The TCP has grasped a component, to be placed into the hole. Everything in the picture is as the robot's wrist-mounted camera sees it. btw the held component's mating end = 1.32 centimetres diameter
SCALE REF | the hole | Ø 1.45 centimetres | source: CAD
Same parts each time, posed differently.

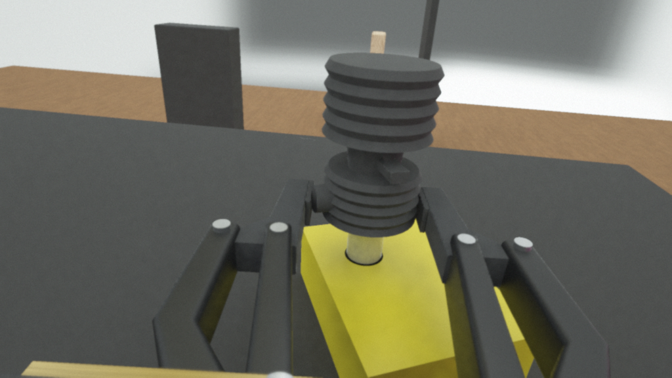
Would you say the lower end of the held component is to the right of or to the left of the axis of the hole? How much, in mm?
0.0 mm
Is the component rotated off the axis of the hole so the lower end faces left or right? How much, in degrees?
0°
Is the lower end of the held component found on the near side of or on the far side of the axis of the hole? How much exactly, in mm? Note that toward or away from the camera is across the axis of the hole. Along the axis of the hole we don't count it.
0.0 mm
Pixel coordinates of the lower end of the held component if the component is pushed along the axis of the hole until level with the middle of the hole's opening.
[363, 254]
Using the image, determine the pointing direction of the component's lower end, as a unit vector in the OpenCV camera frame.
[-0.06, 0.89, 0.44]

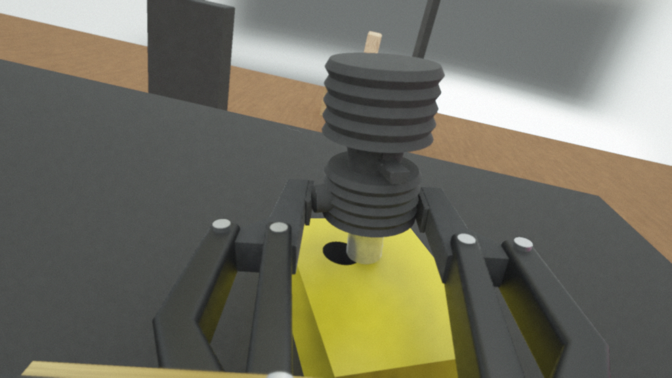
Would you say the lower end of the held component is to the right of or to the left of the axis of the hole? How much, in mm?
Right, 8.2 mm
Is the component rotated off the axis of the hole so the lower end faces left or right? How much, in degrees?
Right, 8°
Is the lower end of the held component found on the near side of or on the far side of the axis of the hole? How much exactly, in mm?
Far side, 1.9 mm
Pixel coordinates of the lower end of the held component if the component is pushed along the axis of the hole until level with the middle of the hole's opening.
[363, 256]
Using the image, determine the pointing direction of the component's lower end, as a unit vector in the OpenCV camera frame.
[-0.06, 0.89, 0.44]

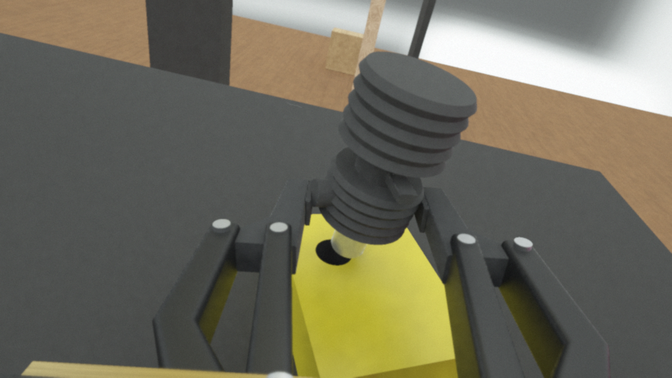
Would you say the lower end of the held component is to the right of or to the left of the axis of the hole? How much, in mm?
Right, 4.3 mm
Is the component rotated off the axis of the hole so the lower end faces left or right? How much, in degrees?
Left, 6°
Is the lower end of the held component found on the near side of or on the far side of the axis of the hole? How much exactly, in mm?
Far side, 0.9 mm
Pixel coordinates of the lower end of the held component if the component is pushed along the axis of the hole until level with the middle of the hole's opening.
[345, 253]
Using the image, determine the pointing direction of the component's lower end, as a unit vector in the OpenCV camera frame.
[-0.28, 0.77, 0.58]
